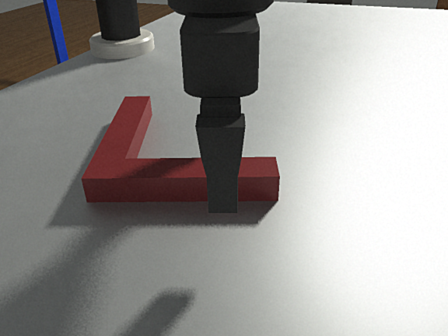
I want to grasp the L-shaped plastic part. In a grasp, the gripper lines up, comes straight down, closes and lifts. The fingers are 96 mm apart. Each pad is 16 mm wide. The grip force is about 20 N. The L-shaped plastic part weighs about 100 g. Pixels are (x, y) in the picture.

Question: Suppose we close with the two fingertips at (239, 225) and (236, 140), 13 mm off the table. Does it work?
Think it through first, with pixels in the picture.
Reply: Way in: clear.
The fingers overlap it by 6 mm from their tips.
Width at the pads: 23 mm
Once gripped, the pads press on it head-on.
Weight: about 100 g
Center of mass: (154, 156), 69 mm horizontally from the middle of where it's gripped
The pads can hold that.
Answer: Yes.
